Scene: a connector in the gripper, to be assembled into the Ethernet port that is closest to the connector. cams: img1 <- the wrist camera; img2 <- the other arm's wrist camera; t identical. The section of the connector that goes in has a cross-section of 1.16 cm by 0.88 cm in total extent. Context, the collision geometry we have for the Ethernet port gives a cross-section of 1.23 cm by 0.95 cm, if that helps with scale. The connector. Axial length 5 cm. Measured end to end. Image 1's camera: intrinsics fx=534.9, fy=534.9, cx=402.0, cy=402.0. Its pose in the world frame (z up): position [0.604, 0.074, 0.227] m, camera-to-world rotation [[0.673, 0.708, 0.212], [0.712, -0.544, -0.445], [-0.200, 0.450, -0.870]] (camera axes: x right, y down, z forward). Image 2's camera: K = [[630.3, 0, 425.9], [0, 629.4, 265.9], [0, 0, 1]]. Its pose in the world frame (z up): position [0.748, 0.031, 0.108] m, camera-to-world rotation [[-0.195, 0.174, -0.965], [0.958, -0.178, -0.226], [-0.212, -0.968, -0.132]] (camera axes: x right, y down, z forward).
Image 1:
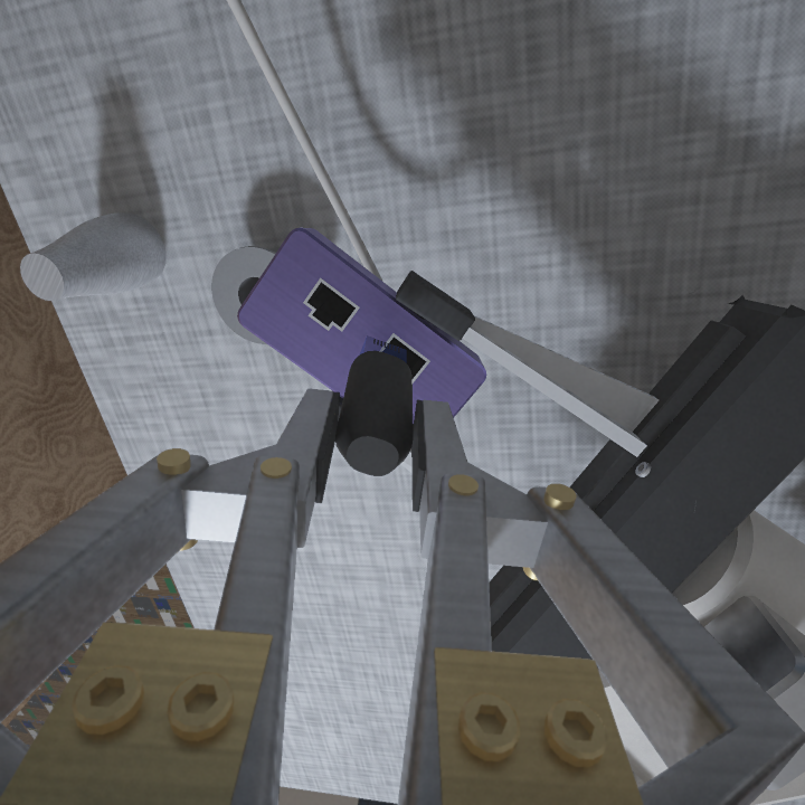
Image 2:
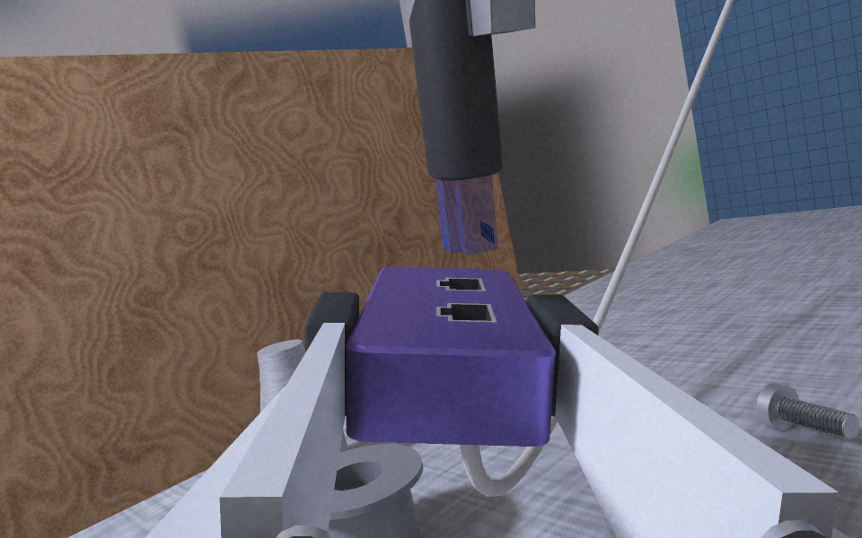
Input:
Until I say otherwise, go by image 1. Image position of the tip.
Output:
(382,352)

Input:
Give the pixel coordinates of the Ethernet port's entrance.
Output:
(402,358)

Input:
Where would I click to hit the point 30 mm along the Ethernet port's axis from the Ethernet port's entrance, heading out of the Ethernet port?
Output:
(400,386)

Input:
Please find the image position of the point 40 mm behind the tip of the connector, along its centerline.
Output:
(375,429)

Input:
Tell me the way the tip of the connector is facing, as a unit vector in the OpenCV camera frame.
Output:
[0.01, -0.49, 0.87]

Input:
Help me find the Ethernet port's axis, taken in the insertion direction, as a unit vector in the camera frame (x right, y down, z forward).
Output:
[0.02, -0.31, 0.95]

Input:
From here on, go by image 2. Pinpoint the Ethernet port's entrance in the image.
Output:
(470,312)

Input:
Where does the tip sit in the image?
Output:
(472,245)

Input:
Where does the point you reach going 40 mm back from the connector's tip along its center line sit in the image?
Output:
(450,38)

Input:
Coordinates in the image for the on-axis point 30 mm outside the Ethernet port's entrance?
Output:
(476,156)

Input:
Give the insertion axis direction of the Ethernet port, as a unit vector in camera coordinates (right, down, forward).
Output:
[-0.02, 0.98, 0.18]

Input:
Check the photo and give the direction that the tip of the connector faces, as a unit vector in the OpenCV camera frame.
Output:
[0.12, 0.94, 0.31]

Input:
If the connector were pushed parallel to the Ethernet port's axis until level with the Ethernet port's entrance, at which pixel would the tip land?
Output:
(470,303)

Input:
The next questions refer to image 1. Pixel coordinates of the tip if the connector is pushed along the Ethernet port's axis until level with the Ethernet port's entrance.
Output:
(385,343)

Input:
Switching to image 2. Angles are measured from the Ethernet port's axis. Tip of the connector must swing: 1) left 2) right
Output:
1

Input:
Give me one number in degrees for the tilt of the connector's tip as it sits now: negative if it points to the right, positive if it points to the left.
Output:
-8°

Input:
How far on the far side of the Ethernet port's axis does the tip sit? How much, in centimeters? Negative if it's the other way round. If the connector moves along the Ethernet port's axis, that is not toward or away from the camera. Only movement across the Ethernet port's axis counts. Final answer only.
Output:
0.7

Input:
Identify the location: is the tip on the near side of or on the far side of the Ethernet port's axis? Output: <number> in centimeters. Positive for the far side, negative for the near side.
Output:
0.7

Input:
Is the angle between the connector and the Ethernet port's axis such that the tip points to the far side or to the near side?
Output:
far side

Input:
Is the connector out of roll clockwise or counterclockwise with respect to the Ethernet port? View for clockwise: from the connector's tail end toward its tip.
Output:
counterclockwise
